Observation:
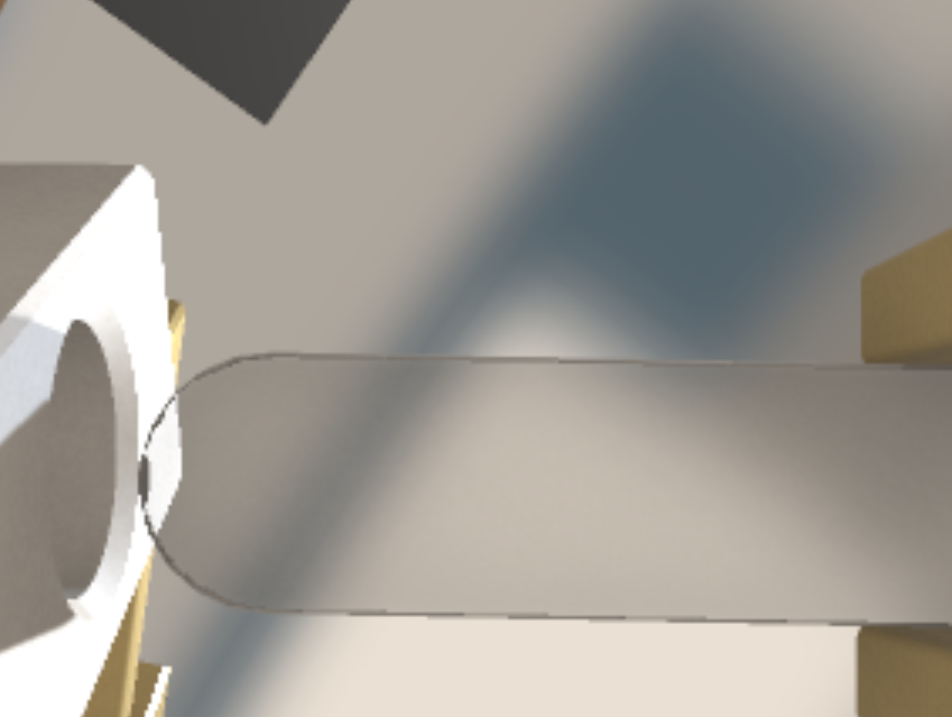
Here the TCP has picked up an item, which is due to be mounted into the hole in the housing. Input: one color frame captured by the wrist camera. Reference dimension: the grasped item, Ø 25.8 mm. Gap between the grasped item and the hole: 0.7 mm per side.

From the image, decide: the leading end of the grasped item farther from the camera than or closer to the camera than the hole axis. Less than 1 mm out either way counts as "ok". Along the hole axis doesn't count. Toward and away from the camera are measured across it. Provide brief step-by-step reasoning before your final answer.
Tip at [144, 480], hole at [98, 460]
Gap along the axis ≈ 3.8 mm
Pushed straight in, it lands at [106, 479]
Its miss has a component of 8.2 px farther from the camera
Scale that way ≈ 2.92 px/mm
Offset = 8.2 / 2.92 = 2.8 mm
So: Farther
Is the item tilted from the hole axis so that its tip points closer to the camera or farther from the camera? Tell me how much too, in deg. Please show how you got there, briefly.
If it were straight, the item would be seen about 76° from end-on
It's seen about 77° from end-on
Its tail end leans 77 - 76 = 1° farther from the camera, so its tip points closer to the camera
So: Closer, 1°
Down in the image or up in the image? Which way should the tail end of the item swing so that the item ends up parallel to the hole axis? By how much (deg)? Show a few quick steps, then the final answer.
Tip at [144, 480]
50 mm back along its center line: [649, 490]
If it were straight, that would be at [650, 490]
The difference has a component of 0.1 px down in the image
At about 10.17 px/mm, that's 0.1 / 10.17 = 0.0 mm
Its tail end leans asin(0.0 / 50) = 0° that way
So: 0°
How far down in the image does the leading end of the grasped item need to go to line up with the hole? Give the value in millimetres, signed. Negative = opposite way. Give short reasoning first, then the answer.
Tip at [144, 480], hole at [98, 460]
Gap along the axis ≈ 3.8 mm
Pushed straight in, it lands at [106, 479]
Its miss has a component of 19.1 px down in the image
Scale that way ≈ 10.2 px/mm
Offset = 19.1 / 10.2 = 1.9 mm
So: -1.9
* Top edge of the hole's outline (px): [102, 320]
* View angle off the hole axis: 74°
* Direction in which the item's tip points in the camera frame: [-1.00, -0.02, 0.01]
